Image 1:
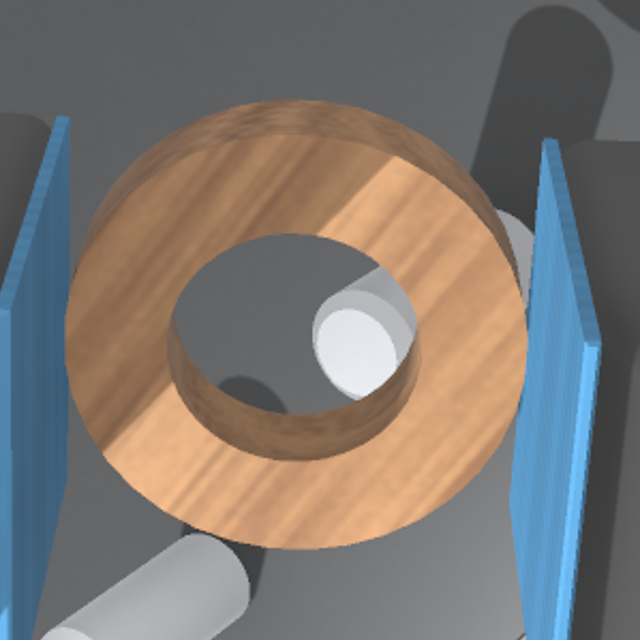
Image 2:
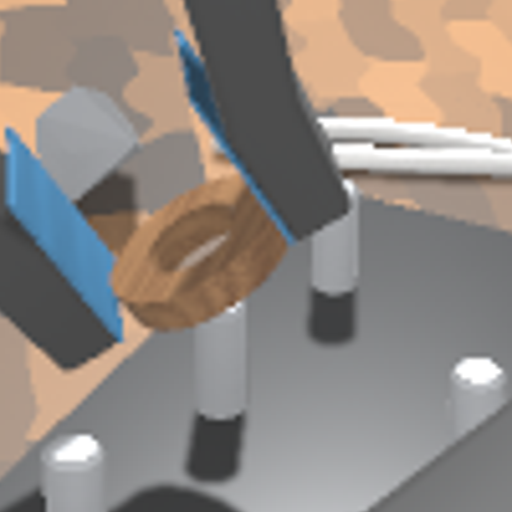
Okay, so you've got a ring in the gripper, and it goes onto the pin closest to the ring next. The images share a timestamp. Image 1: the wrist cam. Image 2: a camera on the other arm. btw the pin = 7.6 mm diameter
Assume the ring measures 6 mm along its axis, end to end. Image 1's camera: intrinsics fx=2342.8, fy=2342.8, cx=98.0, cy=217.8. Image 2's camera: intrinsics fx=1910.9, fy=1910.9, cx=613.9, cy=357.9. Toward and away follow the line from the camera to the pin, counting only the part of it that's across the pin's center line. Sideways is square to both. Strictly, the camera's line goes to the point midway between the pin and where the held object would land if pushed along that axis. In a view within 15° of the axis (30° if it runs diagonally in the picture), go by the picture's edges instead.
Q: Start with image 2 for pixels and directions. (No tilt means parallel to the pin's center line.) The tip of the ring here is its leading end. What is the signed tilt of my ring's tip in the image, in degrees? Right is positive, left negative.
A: 31°

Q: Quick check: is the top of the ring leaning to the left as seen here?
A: Yes.

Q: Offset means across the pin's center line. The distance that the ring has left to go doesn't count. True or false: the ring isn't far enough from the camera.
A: True

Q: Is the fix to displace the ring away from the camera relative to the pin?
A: Yes

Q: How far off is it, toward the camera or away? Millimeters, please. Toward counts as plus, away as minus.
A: +8 mm

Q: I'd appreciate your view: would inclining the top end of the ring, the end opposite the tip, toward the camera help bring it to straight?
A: No

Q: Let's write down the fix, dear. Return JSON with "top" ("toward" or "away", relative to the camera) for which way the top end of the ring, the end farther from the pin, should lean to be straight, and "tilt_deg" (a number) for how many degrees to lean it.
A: {"top": "away", "tilt_deg": 3}

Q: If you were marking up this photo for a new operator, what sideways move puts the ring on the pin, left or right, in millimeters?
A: Right, 1 mm
